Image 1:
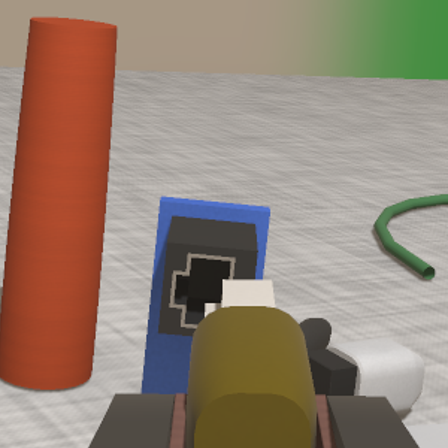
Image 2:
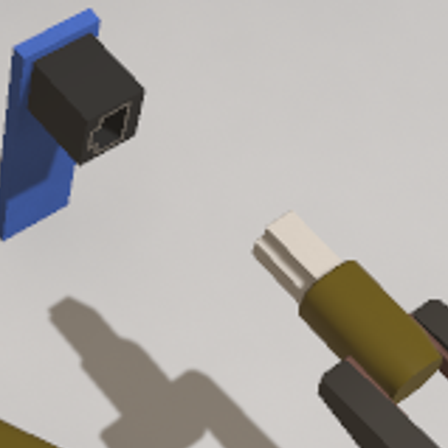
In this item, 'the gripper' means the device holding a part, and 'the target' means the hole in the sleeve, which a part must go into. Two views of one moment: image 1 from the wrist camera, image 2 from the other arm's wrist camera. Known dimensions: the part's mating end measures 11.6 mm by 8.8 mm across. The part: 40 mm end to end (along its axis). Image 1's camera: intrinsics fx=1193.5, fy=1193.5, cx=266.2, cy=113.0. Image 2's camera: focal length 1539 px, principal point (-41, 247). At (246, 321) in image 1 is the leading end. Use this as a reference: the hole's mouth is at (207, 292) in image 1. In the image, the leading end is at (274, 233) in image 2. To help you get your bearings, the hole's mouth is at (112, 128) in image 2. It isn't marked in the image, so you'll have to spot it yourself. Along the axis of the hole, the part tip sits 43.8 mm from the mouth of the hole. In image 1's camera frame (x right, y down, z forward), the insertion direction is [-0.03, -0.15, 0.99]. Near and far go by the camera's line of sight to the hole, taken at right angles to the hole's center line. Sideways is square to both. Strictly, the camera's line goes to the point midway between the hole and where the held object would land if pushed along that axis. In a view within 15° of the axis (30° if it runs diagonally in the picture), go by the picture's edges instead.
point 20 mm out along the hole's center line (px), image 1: (205, 331)
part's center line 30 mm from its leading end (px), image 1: (250, 410)
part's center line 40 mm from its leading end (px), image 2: (415, 381)
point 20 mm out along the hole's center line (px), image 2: (171, 191)
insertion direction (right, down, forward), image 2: [-0.57, -0.70, 0.43]
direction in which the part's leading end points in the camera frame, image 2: [-0.57, -0.70, 0.43]
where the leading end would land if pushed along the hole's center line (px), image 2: (136, 89)
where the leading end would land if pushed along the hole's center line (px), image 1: (242, 237)

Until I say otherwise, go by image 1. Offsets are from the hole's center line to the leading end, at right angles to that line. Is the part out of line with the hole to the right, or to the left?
right

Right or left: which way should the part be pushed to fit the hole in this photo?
It should be pushed to the left.

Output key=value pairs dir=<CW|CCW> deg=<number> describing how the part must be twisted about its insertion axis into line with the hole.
dir=CW deg=5

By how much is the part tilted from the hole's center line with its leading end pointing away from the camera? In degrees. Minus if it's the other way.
0

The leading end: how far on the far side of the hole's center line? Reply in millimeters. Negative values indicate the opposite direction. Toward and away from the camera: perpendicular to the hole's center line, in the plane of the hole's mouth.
-9.6

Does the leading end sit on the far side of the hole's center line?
no

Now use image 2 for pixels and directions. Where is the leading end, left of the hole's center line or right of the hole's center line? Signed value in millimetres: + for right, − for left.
9.4
